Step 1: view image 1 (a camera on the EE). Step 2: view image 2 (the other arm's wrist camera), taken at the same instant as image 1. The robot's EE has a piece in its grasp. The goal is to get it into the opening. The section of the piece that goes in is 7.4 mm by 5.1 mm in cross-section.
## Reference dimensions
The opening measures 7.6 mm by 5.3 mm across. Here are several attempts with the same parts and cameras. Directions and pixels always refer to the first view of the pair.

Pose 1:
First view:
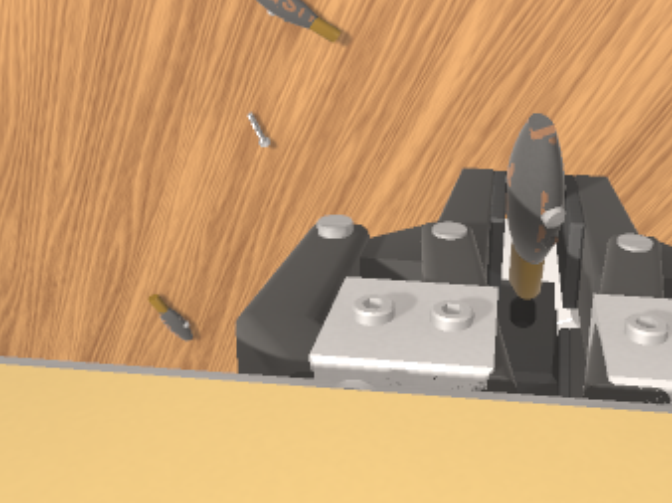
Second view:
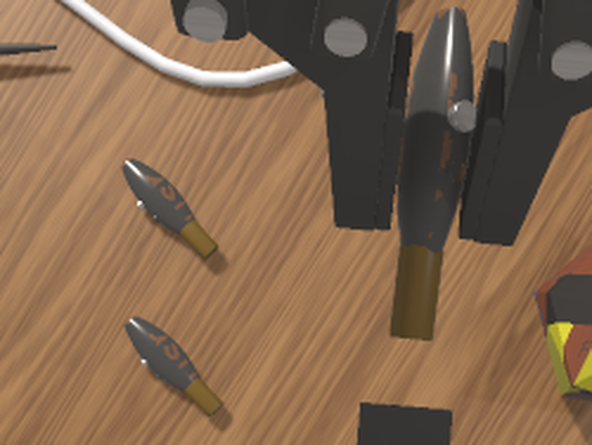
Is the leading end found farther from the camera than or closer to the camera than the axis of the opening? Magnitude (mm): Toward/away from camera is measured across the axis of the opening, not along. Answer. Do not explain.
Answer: Farther, 0.1 mm
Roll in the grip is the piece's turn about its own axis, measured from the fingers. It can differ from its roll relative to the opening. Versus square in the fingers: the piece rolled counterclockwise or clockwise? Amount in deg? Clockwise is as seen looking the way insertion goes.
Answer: Counterclockwise, 28.8°
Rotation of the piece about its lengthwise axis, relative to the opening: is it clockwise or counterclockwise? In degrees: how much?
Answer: Counterclockwise, 28.8°
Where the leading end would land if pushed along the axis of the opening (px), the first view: (523, 311)

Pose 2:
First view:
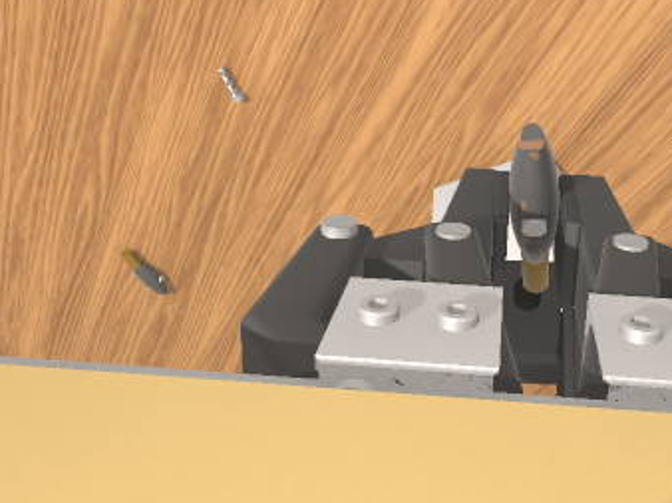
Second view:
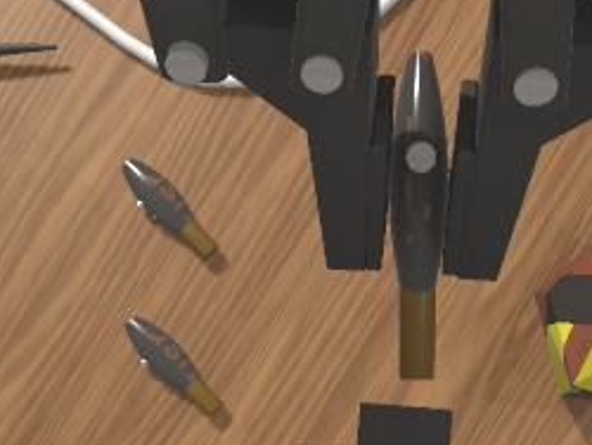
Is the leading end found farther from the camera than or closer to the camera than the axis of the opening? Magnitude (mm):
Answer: Farther, 1.7 mm
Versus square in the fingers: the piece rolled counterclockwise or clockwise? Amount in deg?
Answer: Counterclockwise, 2.0°
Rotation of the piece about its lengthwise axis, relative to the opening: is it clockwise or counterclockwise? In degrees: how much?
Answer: Clockwise, 0.2°
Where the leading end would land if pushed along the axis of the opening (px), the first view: (534, 287)

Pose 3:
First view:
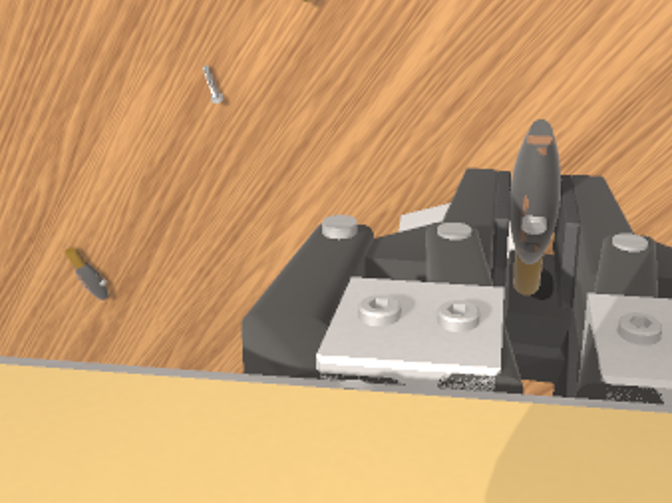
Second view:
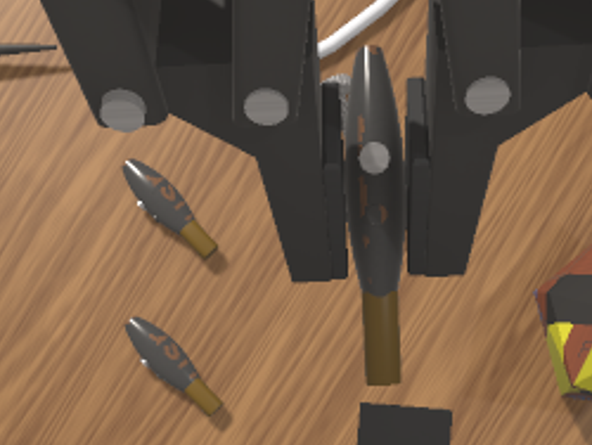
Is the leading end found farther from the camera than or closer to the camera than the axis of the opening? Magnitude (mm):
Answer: Closer, 2.2 mm
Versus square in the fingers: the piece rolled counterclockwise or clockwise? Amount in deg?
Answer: Clockwise, 0.2°
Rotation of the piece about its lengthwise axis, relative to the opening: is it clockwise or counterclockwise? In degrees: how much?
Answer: 0.0°
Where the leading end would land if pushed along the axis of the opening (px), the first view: (523, 287)

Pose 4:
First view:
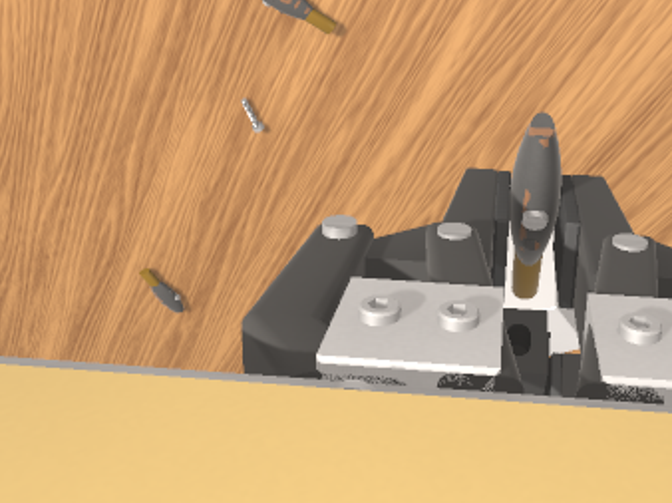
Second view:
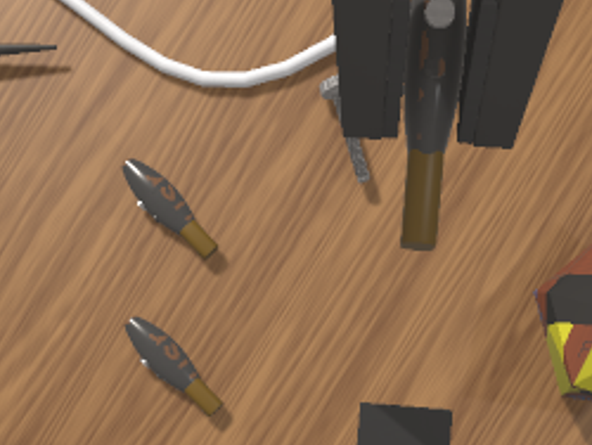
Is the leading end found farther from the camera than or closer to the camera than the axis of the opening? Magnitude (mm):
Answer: 0.0 mm
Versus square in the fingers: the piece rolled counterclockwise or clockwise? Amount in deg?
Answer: 0.0°
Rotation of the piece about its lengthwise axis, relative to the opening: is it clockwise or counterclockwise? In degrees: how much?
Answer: 0.0°
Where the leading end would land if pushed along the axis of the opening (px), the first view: (518, 339)

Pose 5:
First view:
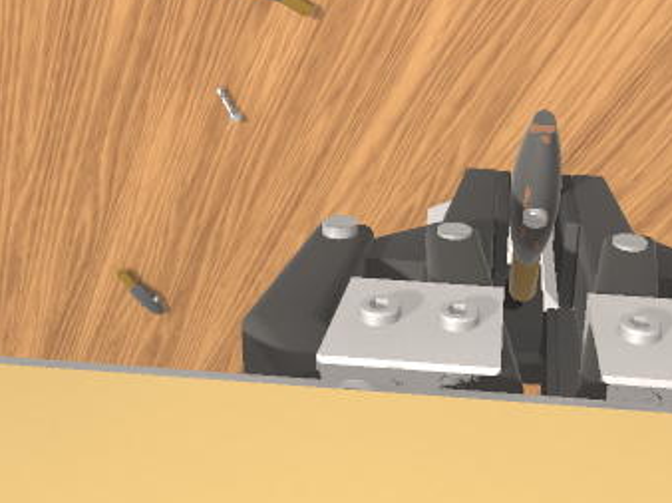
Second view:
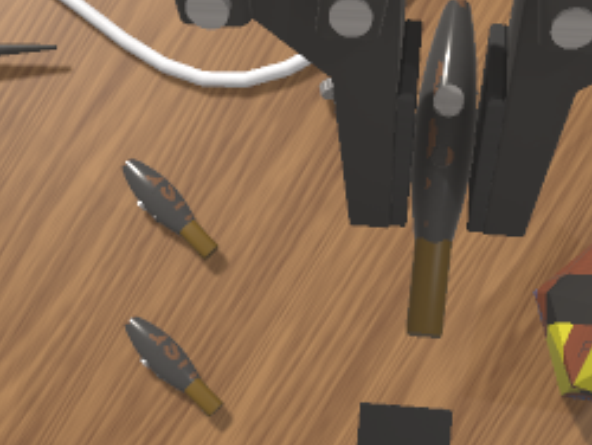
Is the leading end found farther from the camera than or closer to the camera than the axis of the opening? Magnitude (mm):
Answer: Closer, 4.0 mm
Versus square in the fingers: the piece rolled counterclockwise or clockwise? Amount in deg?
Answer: 0.0°
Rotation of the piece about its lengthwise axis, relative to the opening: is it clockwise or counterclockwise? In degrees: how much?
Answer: Clockwise, 2.1°
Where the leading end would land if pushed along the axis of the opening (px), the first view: (519, 312)

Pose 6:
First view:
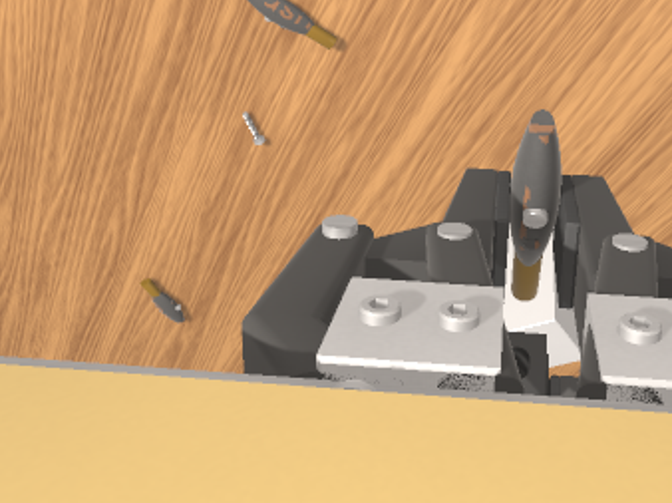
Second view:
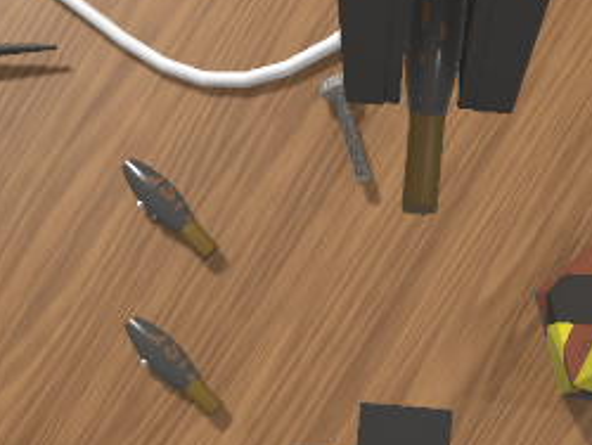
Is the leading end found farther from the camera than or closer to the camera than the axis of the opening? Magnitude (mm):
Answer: Farther, 2.1 mm
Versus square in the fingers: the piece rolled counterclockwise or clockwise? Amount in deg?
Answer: 0.0°
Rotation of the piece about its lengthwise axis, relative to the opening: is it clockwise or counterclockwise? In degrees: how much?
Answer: 0.0°
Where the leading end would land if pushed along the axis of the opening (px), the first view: (516, 354)
